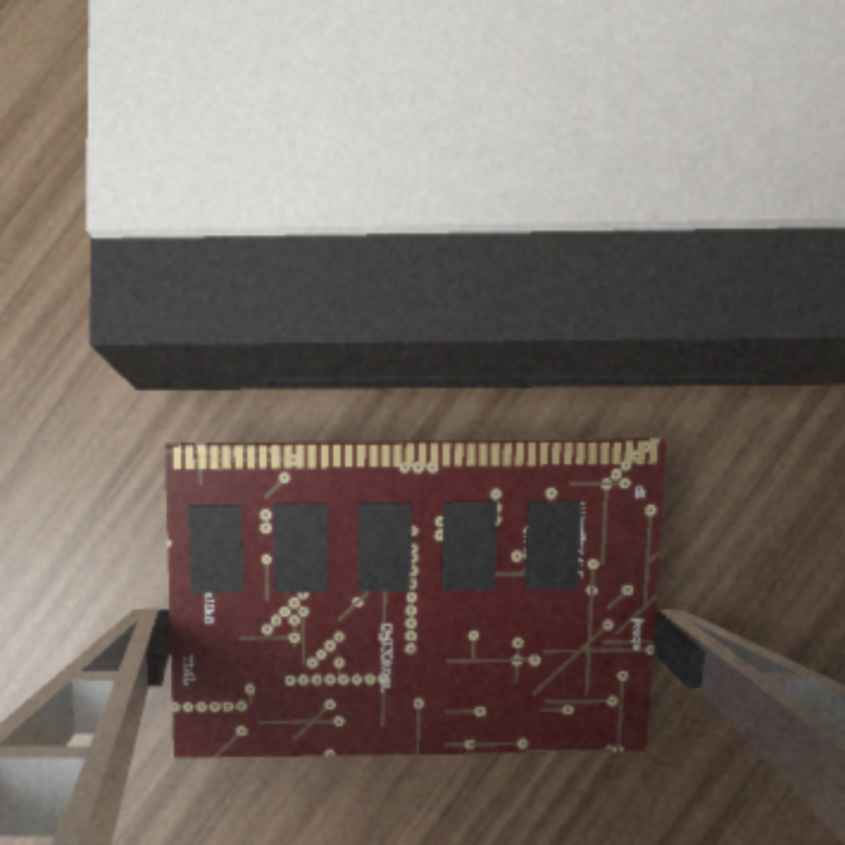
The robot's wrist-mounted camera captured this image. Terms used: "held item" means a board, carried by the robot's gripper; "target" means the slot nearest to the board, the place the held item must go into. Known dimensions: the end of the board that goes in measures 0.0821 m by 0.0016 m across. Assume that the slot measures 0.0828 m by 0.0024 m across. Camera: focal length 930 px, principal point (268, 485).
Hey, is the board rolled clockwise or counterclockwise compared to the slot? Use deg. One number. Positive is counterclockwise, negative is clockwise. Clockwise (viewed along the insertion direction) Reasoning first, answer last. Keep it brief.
Across its leading end, its midline runs from (176, 443) to (653, 438)
Matched to the slot, that would run from (178, 442) to (658, 440)
So it's rolled about 3° clockwise
Final answer: -3

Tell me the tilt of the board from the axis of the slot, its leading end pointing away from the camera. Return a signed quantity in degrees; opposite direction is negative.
-14

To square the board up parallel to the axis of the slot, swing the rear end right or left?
right
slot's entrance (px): (515, 377)
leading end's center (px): (415, 441)
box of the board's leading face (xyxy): [176, 438, 655, 444]
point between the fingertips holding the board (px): (408, 626)
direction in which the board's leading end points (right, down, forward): [-0.01, -0.99, -0.17]
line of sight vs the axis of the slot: 80°
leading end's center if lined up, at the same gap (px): (516, 438)
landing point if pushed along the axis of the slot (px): (414, 380)
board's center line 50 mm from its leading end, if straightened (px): (419, 751)
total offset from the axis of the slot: 16.0 mm
